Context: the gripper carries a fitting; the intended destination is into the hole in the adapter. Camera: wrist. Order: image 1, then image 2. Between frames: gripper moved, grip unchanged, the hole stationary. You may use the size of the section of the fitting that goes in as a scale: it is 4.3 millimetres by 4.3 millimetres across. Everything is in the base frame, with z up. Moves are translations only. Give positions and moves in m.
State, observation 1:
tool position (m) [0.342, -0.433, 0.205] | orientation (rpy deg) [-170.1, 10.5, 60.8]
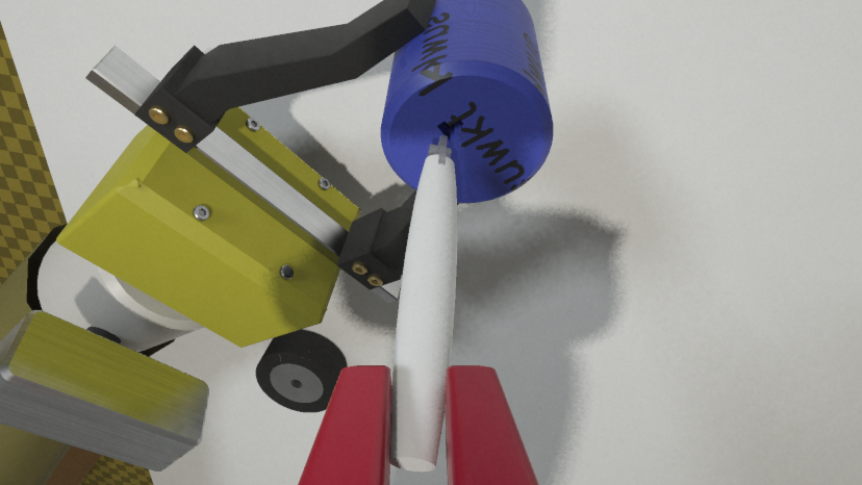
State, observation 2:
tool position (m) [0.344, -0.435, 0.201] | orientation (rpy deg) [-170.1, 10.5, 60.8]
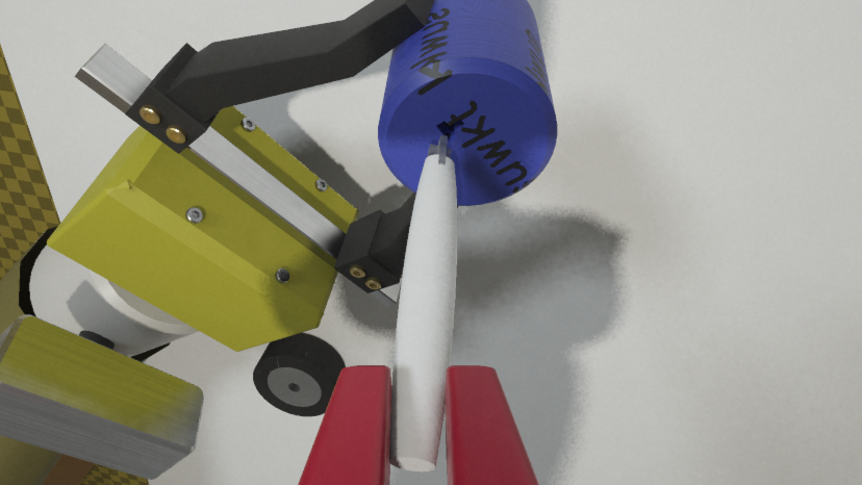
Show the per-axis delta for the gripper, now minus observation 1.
[0.002, -0.002, -0.004]
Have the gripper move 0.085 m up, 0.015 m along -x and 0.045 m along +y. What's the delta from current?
[-0.015, 0.045, 0.085]
